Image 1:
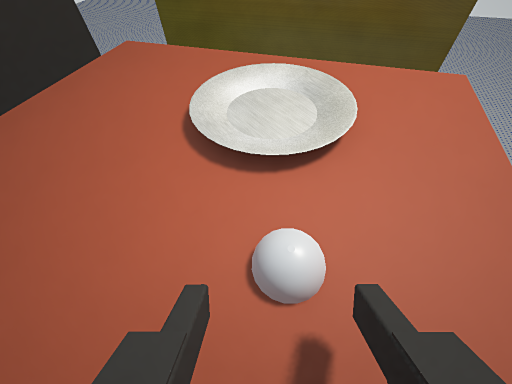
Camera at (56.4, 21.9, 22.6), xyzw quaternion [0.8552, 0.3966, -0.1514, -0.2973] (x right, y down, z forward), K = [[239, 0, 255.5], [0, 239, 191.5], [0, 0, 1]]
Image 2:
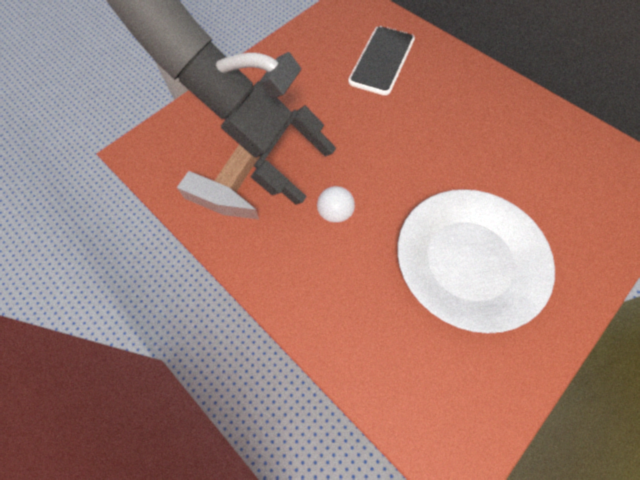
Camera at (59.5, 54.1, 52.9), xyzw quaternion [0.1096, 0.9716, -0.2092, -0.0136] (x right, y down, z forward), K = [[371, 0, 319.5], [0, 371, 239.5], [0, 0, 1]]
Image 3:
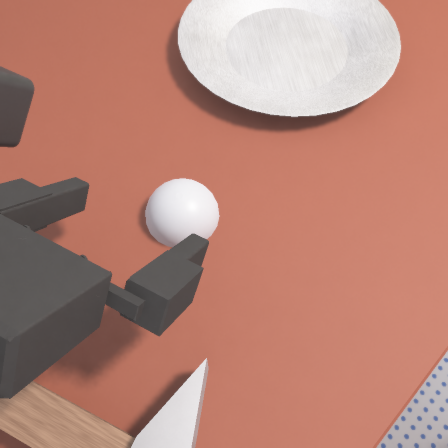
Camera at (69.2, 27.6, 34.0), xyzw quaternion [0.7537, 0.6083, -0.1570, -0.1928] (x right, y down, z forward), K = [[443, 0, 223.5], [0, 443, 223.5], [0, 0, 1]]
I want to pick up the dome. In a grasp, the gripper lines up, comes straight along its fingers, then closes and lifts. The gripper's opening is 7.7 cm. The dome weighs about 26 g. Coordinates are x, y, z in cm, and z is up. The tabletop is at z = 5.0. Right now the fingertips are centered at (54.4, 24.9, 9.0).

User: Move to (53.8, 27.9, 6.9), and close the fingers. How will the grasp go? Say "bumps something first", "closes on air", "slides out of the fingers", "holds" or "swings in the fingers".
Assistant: slides out of the fingers

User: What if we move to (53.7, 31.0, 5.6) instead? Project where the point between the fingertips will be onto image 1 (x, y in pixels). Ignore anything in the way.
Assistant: (330, 250)

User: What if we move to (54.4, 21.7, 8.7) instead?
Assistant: (234, 346)

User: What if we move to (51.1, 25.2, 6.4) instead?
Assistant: (249, 270)

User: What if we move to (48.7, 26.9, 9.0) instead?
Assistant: (245, 213)
